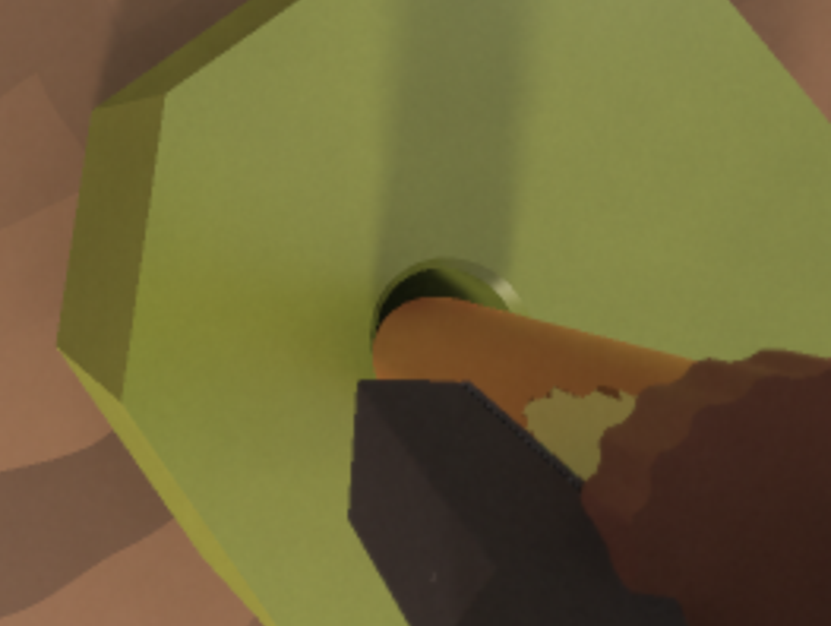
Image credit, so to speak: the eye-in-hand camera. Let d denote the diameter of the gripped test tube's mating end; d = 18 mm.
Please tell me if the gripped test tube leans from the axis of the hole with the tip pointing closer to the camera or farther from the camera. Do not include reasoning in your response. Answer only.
Farther
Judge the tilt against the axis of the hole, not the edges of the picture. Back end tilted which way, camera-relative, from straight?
Toward the camera.
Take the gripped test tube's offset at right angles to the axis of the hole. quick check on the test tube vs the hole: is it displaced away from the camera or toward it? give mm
toward the camera, 3.6 mm
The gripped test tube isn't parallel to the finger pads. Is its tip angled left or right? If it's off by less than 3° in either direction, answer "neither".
Right
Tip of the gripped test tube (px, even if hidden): (443, 362)
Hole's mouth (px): (452, 341)
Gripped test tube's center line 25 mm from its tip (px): (486, 385)
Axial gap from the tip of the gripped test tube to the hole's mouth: 5.5 mm
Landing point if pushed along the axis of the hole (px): (422, 355)
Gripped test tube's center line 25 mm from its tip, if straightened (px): (556, 400)
